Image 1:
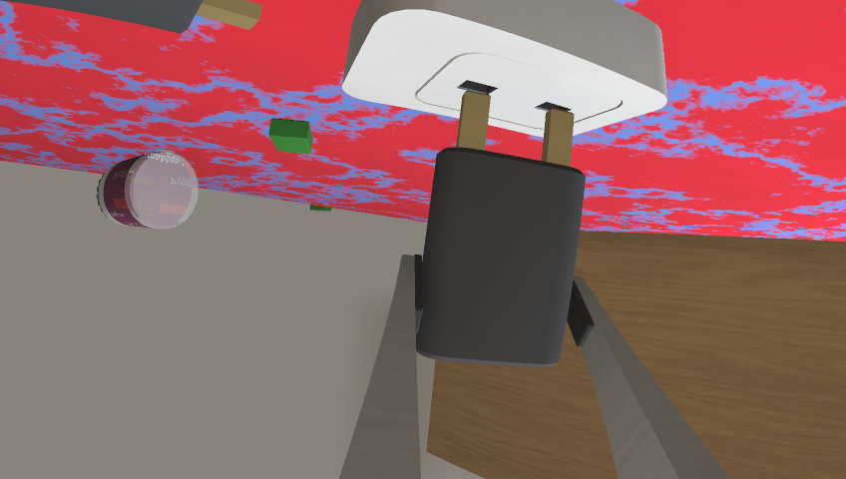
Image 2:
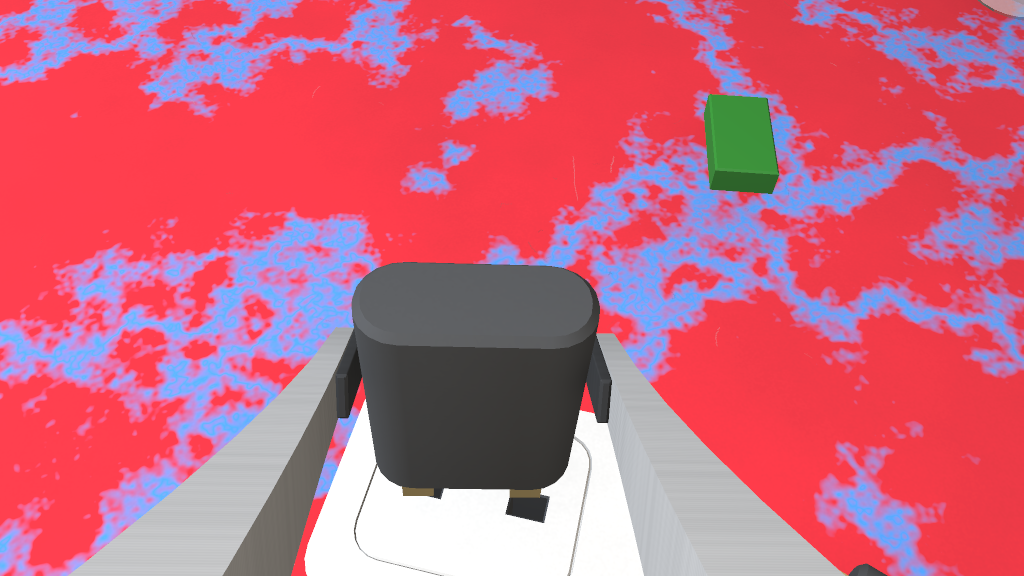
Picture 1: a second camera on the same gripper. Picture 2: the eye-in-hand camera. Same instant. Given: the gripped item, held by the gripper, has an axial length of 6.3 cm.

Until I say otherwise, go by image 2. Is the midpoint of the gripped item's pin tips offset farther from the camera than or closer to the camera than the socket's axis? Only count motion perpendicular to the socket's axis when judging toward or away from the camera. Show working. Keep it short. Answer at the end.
Image 2: tip at [471, 488], socket at [476, 493]
Image 1: tip at [519, 102], socket at [516, 98]
Let g be the gap along the axis, d the offset away from image 2's camera, and s the offset to the right in image 2
s ≈ -0.9 mm
In image 2 it looks 1.0 mm out along the axis: 0.39 g + 0.92 d + 0.01 s = 1.0
In image 1 it looks 1.1 mm out along the axis: 0.93 g + 0.35 d - 0.07 s = 1.1
Solving: g = 0.8 mm, d = 0.7 mm
So: Farther
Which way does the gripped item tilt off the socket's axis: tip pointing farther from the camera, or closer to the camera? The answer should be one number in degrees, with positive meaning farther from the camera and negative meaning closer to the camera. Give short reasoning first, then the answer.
If it were straight, the gripped item would be seen about 23° from end-on
It's seen about 26° from end-on
Its tail end leans 26 - 23 = 3° farther from the camera, so its tip points closer to the camera
So: -3
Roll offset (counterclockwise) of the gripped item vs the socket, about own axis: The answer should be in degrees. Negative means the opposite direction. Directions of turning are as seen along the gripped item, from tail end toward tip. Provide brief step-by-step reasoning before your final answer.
Across its tip, its midline runs from [403, 487] to [539, 489]
Matched to the socket, that would run from [407, 473] to [537, 504]
So it's rolled about 14° counterclockwise
So: +14
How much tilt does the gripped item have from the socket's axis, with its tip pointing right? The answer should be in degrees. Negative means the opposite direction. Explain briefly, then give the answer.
Tip at [471, 488]
50 mm back along its center line: [475, 349]
If it were straight, that would be at [462, 361]
The difference has a component of 14.3 px right
At about 6.23 px/mm, that's 14.3 / 6.23 = 2.3 mm
Its tail end leans asin(2.3 / 50) = 3° that way, so its tip points left
So: -3
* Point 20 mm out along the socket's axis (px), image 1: [513, 177]
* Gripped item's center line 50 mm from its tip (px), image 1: [494, 305]
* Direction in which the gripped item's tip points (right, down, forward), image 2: [-0.05, 0.64, 0.77]
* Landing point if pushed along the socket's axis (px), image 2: [472, 490]
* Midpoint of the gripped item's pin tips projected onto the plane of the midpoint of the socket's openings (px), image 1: [519, 99]
